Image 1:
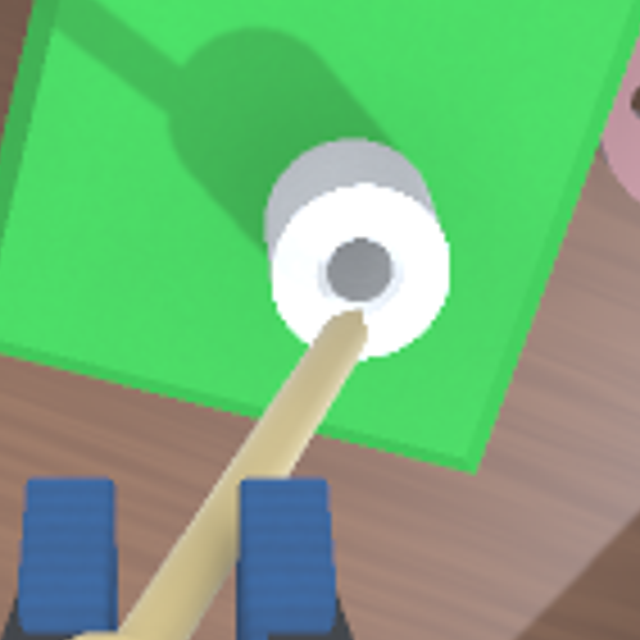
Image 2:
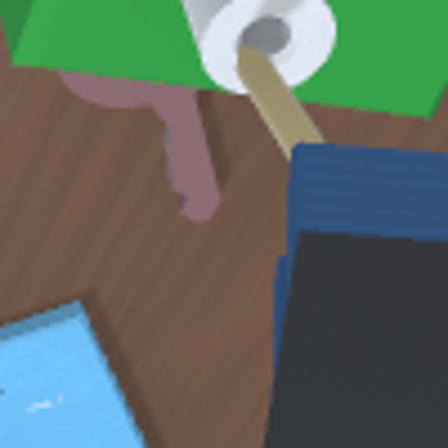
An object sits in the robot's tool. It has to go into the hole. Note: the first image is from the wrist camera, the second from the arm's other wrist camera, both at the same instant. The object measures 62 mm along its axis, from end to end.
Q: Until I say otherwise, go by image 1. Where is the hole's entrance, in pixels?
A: (360, 274)
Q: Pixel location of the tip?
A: (360, 312)
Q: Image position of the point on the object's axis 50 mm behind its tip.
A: (175, 601)
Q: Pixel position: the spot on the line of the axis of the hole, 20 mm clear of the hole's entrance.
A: (383, 373)
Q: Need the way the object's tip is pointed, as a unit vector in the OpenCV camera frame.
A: [0.28, -0.46, 0.84]
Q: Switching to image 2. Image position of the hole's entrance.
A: (268, 42)
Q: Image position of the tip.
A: (240, 46)
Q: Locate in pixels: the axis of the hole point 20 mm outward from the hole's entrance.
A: (318, 179)
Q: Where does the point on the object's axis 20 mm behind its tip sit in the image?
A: (295, 132)
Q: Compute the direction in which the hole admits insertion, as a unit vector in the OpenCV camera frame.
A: [-0.23, -0.72, 0.65]
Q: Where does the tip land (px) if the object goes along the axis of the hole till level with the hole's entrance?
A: (239, 44)
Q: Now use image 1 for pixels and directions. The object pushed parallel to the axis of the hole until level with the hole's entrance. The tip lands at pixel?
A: (359, 310)
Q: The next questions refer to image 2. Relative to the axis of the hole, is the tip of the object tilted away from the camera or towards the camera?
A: away
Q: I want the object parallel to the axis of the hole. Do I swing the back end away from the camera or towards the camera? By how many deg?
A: away, 15 degrees
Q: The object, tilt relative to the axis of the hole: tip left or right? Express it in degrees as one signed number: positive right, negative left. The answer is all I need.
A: -6
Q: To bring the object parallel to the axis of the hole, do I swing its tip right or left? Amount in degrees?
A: right, 6 degrees
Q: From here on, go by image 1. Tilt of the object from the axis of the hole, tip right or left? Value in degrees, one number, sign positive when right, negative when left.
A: 16
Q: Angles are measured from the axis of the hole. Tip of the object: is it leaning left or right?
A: Right.
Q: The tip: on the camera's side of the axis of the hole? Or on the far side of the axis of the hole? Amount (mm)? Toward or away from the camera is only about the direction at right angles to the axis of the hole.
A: far side, 3 mm
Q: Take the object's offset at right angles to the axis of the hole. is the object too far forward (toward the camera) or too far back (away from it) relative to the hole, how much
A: too far back, 3 mm
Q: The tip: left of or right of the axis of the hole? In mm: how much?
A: left, 1 mm
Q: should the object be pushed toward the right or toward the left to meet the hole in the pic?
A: toward the right
